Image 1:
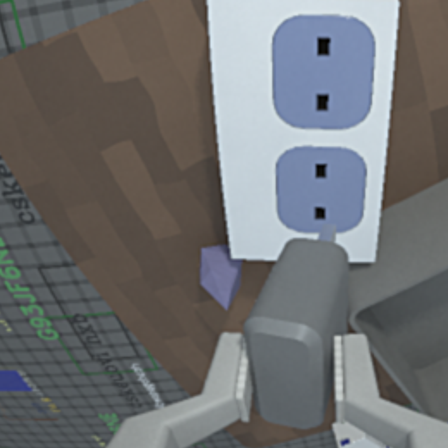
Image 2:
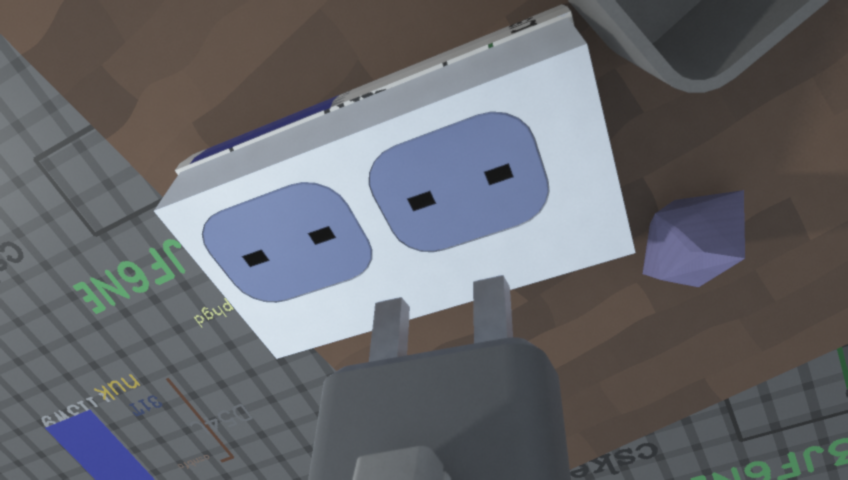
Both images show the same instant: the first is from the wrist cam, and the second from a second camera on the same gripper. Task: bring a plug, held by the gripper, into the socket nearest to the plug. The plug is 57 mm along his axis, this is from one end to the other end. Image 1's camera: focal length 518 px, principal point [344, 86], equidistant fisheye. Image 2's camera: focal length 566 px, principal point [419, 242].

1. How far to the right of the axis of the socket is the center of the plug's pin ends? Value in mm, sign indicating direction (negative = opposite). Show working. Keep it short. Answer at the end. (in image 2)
Leading end at [440, 292], socket at [459, 188]
Gap along the axis ≈ 43.1 mm
Pushed straight in, it lands at [435, 184]
Its miss has a component of 23.2 px left
Scale that way ≈ 3.74 px/mm
Offset = 23.2 / 3.74 = 6.2 mm
So: -6.2

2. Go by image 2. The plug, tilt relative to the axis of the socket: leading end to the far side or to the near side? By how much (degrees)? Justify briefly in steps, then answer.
Leading end at [440, 292]
30 mm back along its center line: [436, 437]
If it were straight, that would be at [445, 415]
The difference has a component of 26.5 px to the far side
At about 3.59 px/mm, that's 26.5 / 3.59 = 7.4 mm
Its tail end leans asin(7.4 / 30) = 14° that way, so its leading end points to the near side
So: 14° to the near side

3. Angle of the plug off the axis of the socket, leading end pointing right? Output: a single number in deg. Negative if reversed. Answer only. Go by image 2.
4

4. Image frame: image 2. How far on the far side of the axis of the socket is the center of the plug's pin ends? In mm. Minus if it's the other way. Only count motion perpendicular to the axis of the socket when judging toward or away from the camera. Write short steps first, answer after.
Image 2: leading end at [440, 292], socket at [459, 188]
Image 1: leading end at [329, 258], socket at [320, 192]
Let g be the gap along the axis, d the offset away from image 2's camera, and s the offset to the right in image 2
s ≈ -6.2 mm
In image 2 it looks 20.9 mm out along the axis: 0.52 g + 0.85 d + 0.03 s = 20.9
In image 1 it looks 22.1 mm out along the axis: 0.61 g - 0.23 d + 0.76 s = 22.1
Solving: g = 43.3 mm, d = -1.7 mm
So: -1.7
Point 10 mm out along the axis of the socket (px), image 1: [320, 208]
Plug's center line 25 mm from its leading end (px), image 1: [312, 306]
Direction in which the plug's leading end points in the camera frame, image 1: [0.18, -0.30, 0.94]
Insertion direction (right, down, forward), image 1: [-0.03, -0.44, 0.90]
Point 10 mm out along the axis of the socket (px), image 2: [461, 208]
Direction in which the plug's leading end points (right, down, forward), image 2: [0.04, -0.78, 0.62]
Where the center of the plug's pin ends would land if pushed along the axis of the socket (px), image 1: [329, 182]
